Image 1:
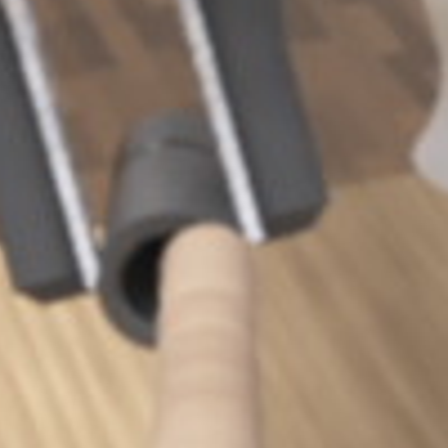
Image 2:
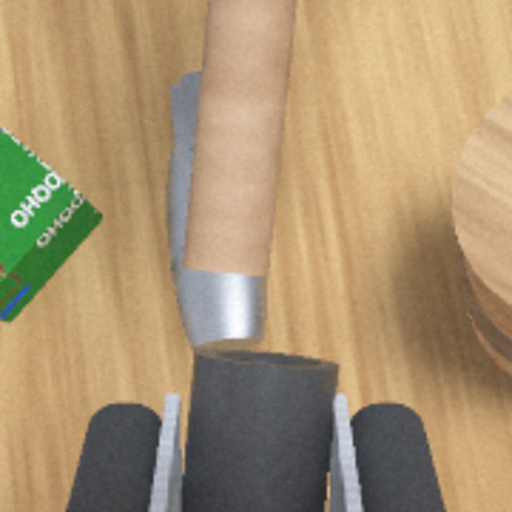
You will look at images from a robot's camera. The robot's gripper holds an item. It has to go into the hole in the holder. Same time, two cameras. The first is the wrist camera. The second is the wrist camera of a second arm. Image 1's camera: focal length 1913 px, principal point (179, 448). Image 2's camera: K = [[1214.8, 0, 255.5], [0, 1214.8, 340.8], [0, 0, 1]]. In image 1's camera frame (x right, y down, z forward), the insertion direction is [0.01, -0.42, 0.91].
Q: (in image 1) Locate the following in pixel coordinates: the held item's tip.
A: (208, 268)
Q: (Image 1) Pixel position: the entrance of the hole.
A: (169, 284)
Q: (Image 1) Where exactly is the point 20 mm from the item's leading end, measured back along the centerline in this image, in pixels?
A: (207, 357)
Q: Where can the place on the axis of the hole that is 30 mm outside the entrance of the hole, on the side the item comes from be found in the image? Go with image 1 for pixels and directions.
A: (163, 415)
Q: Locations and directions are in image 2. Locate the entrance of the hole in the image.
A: (266, 358)
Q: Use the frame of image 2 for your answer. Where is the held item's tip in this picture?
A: (225, 272)
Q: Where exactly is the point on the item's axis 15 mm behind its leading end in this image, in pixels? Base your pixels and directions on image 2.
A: (242, 105)
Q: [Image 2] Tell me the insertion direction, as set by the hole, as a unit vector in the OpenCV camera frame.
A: [-0.09, 0.99, 0.08]
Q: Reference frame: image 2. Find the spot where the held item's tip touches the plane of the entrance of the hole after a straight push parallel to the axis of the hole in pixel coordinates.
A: (217, 357)
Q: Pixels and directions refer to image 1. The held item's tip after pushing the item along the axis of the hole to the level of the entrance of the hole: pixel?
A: (208, 240)
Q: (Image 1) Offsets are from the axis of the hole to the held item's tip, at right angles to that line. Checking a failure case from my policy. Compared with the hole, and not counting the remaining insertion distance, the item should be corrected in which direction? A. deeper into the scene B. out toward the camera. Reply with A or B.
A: A
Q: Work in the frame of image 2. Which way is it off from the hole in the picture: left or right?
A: Left
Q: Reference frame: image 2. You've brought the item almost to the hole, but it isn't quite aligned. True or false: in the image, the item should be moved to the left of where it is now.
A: False
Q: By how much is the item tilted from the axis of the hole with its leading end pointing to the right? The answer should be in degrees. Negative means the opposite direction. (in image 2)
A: -1
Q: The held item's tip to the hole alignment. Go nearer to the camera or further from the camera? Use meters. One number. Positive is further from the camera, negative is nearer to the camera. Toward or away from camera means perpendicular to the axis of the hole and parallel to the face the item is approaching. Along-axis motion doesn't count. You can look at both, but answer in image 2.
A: 0.0032
